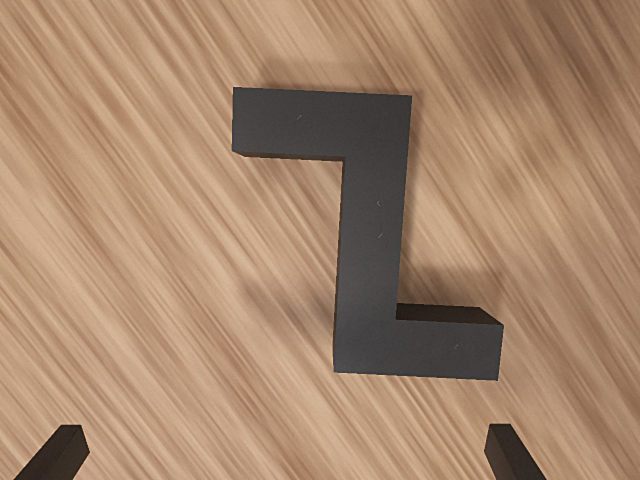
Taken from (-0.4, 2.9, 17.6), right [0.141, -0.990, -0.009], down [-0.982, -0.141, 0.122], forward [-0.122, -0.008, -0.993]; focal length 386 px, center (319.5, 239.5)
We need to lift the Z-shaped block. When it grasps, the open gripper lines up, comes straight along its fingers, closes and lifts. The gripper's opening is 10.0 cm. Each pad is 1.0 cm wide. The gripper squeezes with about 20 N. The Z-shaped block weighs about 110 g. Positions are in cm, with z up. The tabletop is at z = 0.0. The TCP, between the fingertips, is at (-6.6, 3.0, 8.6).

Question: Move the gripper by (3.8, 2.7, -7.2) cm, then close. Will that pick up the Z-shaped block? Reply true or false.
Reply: false

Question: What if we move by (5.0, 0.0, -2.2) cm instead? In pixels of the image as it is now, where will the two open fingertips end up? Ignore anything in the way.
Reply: (144, 233) and (487, 230)

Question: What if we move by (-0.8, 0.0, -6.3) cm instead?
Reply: (177, 360) and (418, 359)
